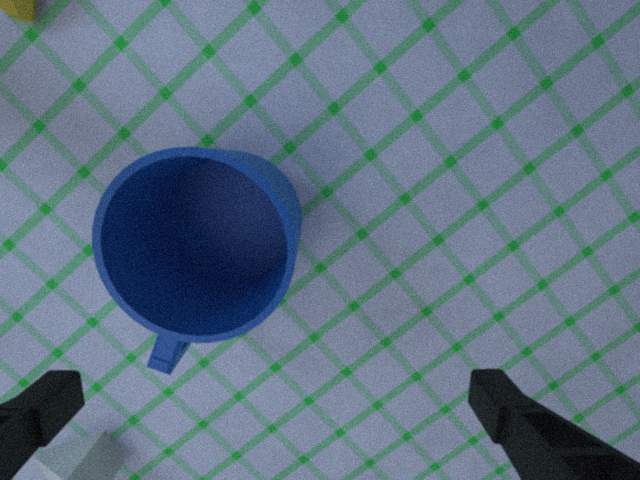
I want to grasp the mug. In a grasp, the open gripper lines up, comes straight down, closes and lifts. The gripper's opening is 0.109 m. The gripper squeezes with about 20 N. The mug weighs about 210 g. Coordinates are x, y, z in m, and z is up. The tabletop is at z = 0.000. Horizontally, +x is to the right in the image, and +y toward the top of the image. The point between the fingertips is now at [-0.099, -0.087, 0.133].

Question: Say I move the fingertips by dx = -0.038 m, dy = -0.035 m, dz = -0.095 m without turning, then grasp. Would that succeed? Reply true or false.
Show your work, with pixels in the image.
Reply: Open fingertips: [128, 338] and [324, 338]
Their height above the table: 0.037 m
Way in: clear.
The fingers overlap it by 0.030 m from their tips.
Width at the pads: 0.012 m
Once gripped, the pads press on it head-on.
Weight: about 210 g
Center of mass: [218, 239], 0.060 m horizontally from the middle of where it's gripped
The pads can hold that.
Answer: true

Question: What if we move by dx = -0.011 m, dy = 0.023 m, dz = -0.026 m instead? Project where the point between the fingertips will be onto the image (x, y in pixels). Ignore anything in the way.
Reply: [252, 279]

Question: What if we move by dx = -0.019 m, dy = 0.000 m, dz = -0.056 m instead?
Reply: [247, 308]

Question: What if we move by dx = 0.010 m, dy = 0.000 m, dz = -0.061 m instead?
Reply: [313, 303]

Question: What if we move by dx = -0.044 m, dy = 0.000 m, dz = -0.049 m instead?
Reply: [181, 315]

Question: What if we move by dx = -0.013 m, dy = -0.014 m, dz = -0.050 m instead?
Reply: [259, 344]

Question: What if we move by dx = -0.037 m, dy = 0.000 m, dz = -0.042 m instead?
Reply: [195, 322]
